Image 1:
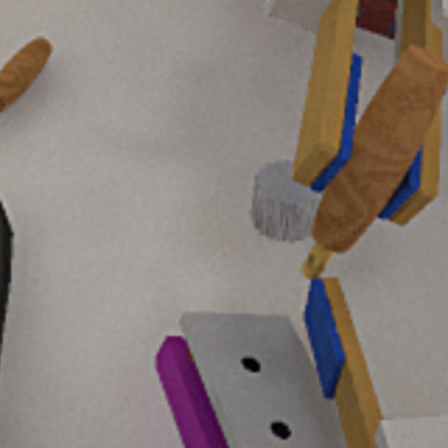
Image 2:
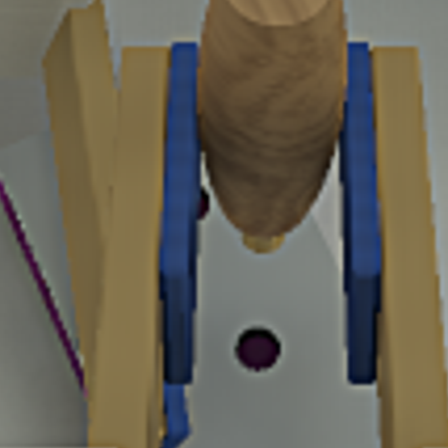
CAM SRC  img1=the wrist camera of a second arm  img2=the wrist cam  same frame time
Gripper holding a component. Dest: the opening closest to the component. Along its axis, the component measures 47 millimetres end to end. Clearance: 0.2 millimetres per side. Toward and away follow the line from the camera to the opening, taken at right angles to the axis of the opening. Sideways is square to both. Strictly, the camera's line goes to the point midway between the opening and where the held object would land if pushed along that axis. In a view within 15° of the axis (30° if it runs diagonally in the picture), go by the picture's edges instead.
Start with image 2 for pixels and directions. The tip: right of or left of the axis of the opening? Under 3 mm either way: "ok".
ok
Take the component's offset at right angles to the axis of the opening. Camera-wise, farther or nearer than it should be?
Farther
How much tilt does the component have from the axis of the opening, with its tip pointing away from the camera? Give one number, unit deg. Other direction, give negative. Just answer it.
-1
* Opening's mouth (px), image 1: (251, 364)
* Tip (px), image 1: (309, 272)
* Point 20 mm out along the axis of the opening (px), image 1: (293, 298)
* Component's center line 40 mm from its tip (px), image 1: (410, 96)
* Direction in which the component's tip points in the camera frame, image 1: [-0.29, 0.74, 0.61]
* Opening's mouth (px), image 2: (257, 348)
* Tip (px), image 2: (262, 232)
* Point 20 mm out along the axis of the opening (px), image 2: (256, 281)
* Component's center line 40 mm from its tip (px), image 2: (275, 25)
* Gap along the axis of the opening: 28 mm
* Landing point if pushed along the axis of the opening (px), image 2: (263, 333)
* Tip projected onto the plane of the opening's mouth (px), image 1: (248, 368)
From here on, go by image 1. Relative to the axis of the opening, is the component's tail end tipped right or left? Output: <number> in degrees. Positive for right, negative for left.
-1
